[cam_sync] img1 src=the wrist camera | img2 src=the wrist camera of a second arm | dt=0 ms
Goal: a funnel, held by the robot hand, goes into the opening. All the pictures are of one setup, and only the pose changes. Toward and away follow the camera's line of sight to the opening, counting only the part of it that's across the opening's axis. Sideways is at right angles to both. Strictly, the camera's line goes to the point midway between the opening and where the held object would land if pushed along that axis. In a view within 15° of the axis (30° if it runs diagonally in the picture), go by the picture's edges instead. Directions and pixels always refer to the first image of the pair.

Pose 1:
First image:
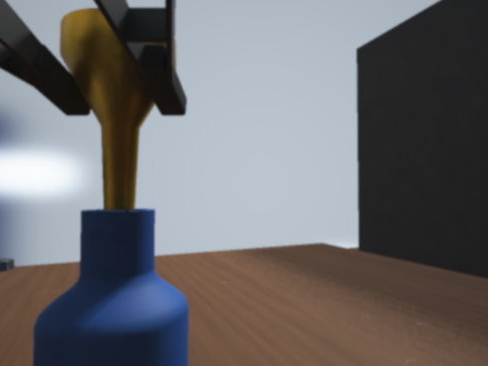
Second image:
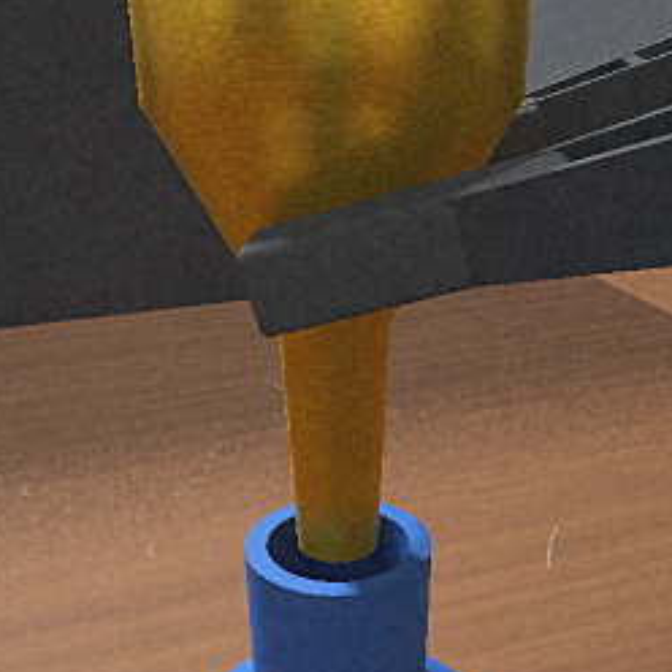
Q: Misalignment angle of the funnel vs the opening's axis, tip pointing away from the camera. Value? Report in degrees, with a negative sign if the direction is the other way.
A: 0

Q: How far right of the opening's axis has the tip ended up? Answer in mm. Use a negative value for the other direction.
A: 0.0

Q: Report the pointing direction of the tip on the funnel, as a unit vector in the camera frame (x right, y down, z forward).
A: [0.00, 1.00, -0.03]

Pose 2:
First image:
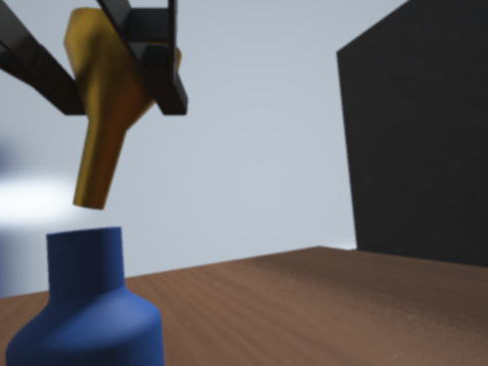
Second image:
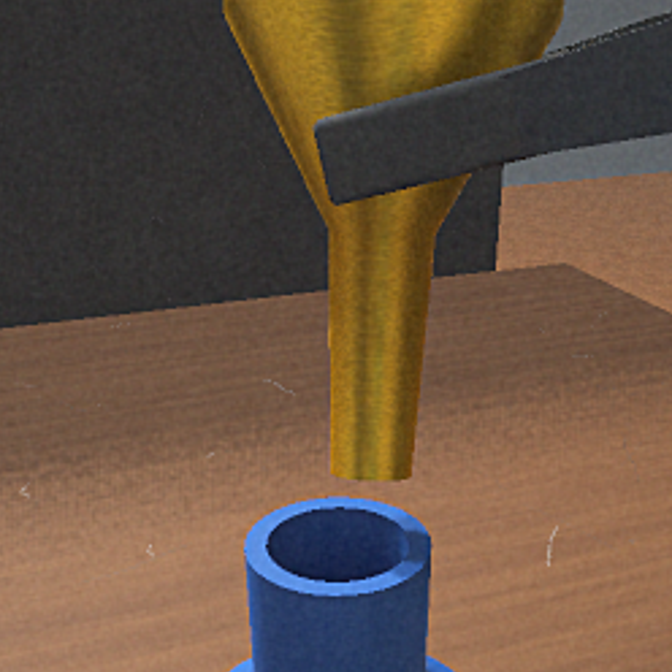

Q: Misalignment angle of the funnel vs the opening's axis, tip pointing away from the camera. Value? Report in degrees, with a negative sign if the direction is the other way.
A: 9

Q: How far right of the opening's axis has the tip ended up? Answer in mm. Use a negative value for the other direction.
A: 1.3

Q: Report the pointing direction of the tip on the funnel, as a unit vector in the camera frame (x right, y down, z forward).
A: [-0.22, 0.97, -0.04]

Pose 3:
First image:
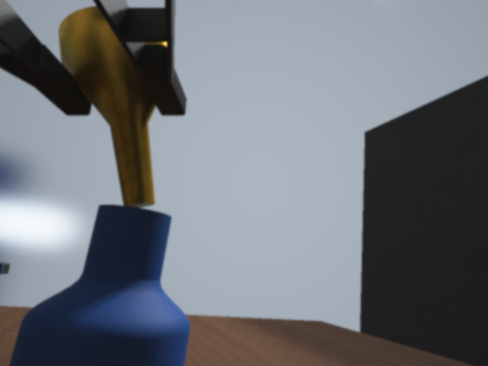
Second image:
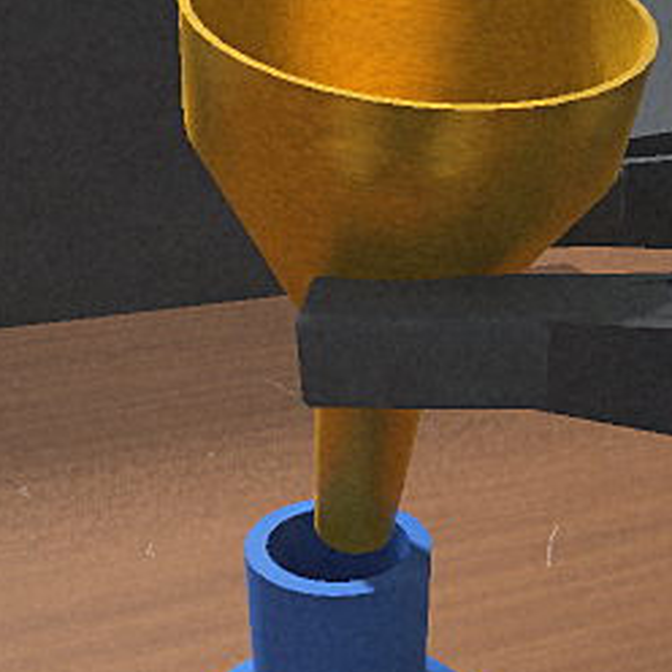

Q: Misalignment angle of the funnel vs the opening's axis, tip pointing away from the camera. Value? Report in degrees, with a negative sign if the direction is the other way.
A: 0

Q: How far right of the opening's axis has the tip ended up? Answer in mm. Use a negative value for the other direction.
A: 0.6

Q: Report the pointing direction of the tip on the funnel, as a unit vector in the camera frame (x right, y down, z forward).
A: [0.18, 0.97, -0.14]

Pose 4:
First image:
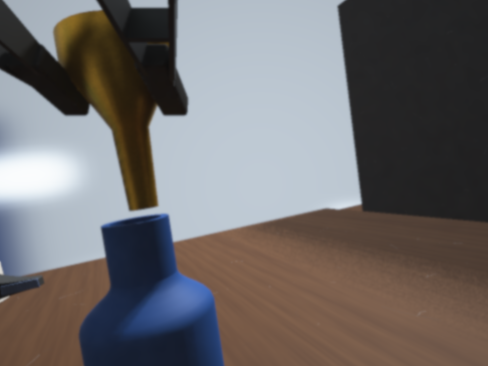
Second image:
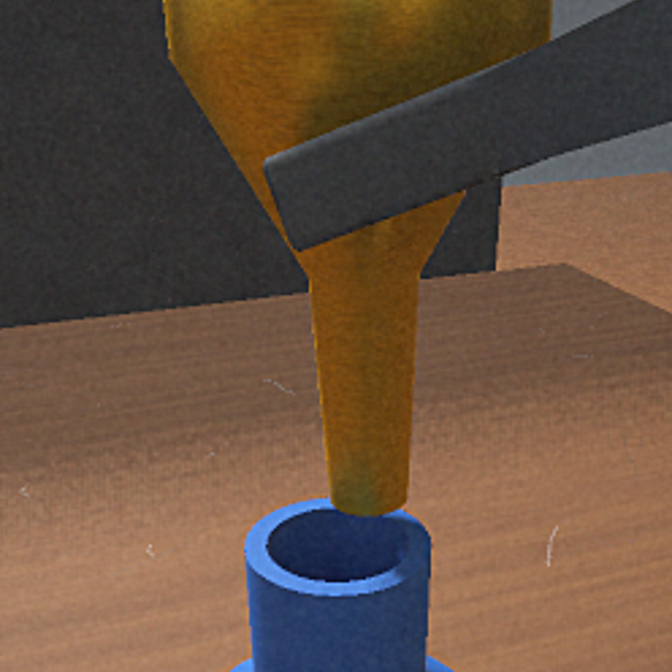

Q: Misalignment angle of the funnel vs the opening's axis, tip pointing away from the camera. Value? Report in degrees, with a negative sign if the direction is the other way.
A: -2

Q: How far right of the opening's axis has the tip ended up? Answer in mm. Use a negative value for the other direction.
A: 3.5

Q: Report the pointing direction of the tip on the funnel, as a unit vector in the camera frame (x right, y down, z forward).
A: [0.15, 0.99, 0.03]

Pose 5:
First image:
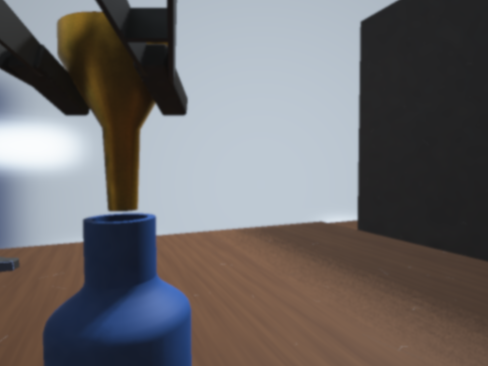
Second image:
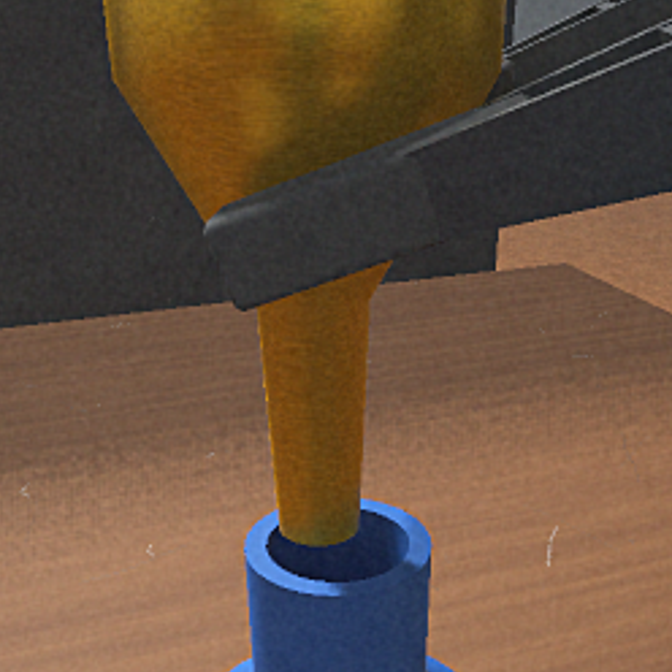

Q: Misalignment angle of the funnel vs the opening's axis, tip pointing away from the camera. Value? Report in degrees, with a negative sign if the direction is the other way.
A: 0

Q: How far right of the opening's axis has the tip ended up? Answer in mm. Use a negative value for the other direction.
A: 0.9

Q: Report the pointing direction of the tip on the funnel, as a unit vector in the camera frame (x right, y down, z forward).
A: [0.00, 1.00, 0.05]

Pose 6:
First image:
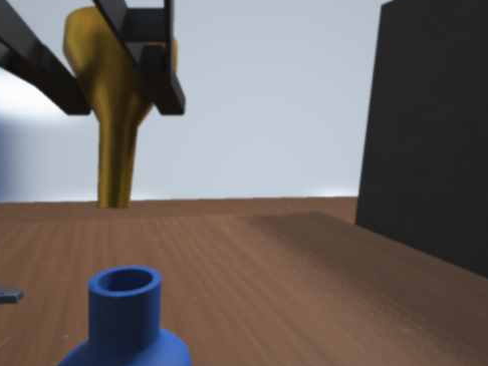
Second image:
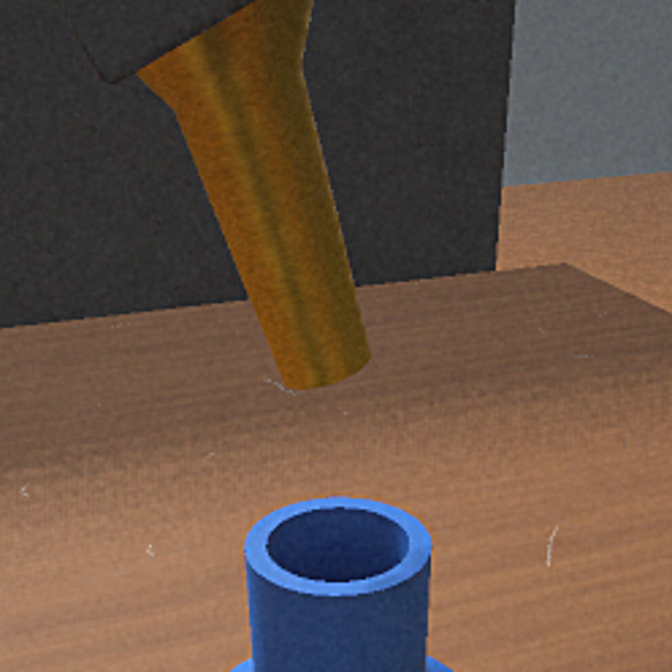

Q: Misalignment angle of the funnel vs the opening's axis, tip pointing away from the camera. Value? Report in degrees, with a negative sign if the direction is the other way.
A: -15

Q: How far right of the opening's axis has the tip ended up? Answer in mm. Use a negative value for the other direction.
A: -4.4

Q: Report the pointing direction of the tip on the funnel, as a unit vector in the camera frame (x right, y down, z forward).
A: [-0.01, 0.99, -0.12]
